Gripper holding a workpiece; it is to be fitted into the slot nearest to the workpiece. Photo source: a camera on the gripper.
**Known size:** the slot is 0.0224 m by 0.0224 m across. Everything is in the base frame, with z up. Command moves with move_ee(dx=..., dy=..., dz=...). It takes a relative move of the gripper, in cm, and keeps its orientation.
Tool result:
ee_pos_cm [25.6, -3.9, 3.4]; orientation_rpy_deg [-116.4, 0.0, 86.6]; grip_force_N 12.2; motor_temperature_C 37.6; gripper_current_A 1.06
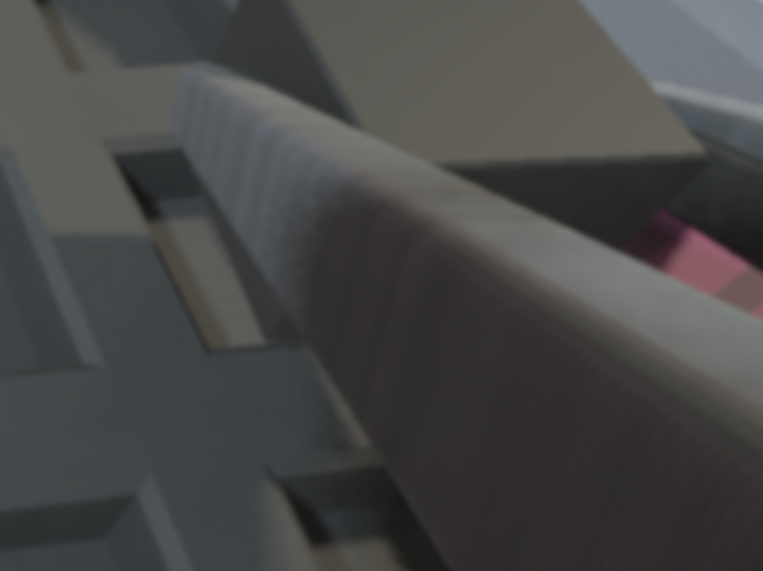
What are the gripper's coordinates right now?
[25.6, -3.9, 3.4]
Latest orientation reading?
[-116.4, 0.0, 86.6]
